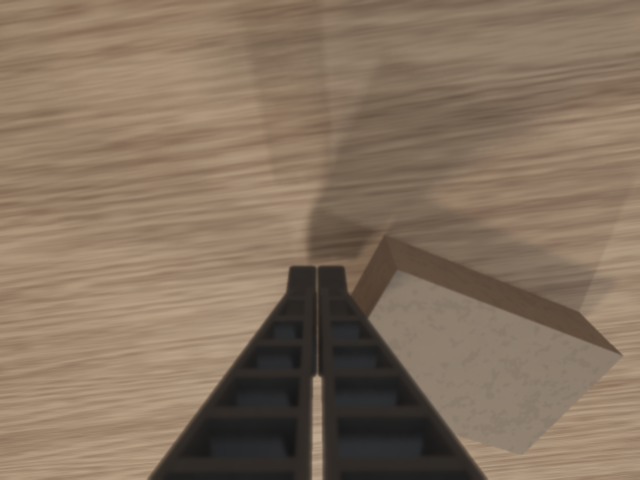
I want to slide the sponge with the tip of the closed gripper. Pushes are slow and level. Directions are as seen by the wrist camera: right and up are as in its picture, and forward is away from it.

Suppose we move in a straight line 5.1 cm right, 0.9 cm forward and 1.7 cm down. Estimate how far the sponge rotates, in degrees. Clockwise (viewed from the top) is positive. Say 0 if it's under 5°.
10

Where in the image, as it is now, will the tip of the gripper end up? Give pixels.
[457, 331]

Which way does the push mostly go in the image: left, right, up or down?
right

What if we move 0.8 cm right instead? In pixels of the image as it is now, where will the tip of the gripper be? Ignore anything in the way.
[341, 289]
